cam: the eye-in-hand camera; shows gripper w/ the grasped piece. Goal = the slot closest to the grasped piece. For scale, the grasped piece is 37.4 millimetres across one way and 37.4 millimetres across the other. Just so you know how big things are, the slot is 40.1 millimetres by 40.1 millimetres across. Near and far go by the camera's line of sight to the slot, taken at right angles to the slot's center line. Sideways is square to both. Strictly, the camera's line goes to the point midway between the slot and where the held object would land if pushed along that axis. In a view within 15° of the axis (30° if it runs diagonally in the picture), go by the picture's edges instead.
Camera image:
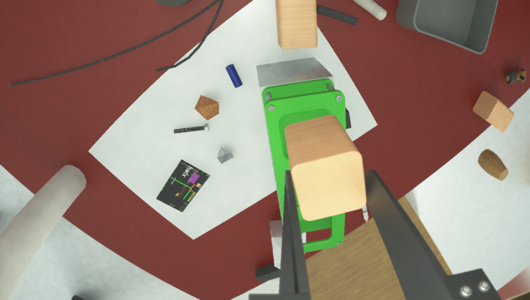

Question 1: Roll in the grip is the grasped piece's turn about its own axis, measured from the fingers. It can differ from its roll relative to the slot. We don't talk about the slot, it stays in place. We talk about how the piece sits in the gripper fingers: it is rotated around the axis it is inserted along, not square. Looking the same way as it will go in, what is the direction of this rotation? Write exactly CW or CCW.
CCW

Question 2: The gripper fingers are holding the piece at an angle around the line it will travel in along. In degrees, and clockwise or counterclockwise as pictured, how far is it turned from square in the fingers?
15.2 degrees, counterclockwise

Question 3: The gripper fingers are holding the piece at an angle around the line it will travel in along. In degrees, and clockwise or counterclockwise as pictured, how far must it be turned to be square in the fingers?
15.2 degrees, clockwise

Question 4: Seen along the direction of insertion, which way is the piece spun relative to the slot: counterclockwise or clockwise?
It's spun counterclockwise.

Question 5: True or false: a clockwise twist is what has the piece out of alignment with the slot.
False

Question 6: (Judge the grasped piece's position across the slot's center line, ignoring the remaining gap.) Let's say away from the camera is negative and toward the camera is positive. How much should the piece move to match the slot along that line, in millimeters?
-11.3 mm

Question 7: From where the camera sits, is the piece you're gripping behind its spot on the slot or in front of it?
In front

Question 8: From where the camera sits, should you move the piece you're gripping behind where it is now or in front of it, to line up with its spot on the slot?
Behind

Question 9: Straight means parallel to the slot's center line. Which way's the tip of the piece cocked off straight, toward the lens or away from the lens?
Away

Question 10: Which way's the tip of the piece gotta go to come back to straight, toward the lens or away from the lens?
Toward
